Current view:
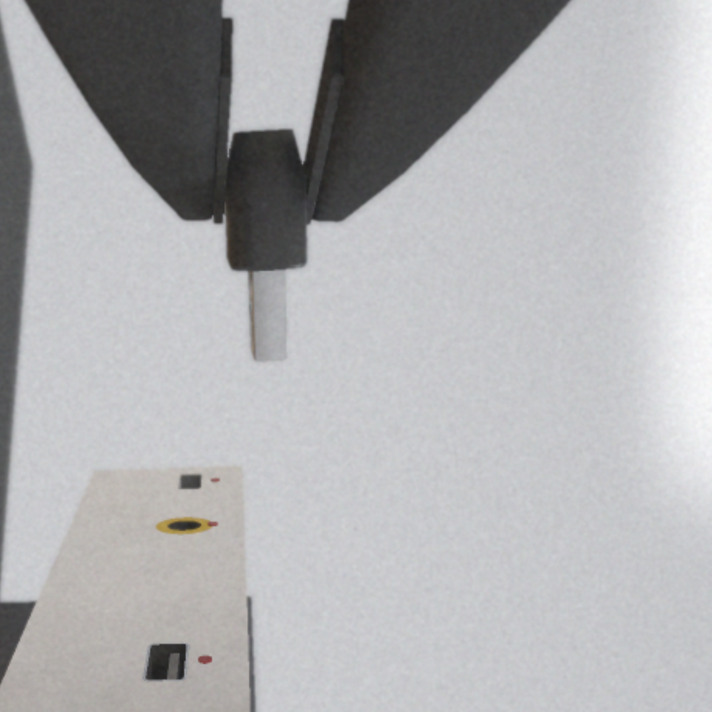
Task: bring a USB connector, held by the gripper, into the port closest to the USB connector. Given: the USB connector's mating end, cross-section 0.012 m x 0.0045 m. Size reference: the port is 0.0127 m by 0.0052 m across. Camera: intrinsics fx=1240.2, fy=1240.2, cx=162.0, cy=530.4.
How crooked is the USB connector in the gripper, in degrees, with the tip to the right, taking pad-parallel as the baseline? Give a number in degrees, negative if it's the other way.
3
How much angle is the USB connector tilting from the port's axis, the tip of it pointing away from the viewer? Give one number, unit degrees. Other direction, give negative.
0
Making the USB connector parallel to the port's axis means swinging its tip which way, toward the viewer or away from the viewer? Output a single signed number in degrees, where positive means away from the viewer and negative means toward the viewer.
0
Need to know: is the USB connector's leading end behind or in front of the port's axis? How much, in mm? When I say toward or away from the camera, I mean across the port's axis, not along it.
behind, 7 mm
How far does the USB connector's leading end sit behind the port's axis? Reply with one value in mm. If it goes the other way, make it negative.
7
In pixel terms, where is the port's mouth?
[166, 661]
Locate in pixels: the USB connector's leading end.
[268, 354]
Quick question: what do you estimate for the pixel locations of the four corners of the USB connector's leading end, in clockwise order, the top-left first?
[249, 349], [281, 347], [288, 361], [253, 362]
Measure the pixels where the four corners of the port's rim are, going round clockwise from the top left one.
[151, 644], [186, 644], [183, 679], [145, 680]
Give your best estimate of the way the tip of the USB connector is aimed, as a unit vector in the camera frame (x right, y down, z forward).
[0.05, 0.96, 0.29]
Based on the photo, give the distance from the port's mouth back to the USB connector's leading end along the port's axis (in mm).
42 mm
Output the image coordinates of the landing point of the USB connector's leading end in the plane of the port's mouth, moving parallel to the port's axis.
[274, 640]
